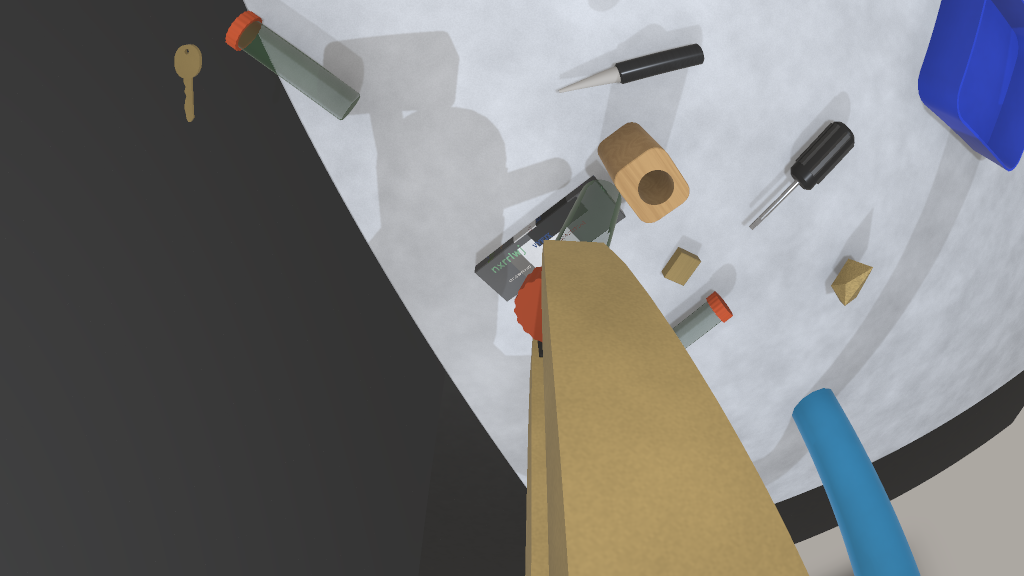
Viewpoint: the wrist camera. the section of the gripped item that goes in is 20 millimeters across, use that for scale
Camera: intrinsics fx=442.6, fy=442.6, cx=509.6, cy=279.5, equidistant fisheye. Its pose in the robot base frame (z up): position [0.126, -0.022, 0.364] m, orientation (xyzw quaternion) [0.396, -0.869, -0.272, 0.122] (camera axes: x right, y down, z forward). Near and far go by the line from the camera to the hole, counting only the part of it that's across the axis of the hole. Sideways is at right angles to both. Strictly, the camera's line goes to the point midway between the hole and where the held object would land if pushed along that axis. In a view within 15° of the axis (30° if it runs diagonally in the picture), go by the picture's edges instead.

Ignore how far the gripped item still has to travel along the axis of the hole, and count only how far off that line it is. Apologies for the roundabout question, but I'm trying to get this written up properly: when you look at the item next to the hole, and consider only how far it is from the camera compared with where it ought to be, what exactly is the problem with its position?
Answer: It's too close to the camera
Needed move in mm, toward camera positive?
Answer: -23.9 mm
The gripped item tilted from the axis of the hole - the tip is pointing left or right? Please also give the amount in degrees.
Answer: 13.8° right
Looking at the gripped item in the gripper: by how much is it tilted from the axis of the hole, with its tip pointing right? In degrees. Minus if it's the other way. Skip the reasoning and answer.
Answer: 13.8
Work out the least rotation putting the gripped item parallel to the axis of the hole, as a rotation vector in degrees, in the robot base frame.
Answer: [13, -13, 0]
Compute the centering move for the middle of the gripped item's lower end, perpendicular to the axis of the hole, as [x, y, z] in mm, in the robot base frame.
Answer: [-26.7, -24.8, 0.0]
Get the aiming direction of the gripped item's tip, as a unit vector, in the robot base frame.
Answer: [-0.23, -0.22, -0.95]
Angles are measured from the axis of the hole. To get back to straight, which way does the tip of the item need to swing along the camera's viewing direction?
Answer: Toward the camera
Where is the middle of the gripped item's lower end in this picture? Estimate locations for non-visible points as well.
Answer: (600, 198)
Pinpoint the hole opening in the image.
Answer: (656, 187)
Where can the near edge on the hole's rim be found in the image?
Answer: (648, 172)
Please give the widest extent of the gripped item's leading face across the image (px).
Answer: 38
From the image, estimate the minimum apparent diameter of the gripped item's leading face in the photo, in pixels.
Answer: 34
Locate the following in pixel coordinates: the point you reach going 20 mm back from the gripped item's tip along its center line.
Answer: (594, 214)
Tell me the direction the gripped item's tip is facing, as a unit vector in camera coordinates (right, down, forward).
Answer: [0.32, -0.51, 0.80]
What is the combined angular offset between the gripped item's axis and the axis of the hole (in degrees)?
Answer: 18.4
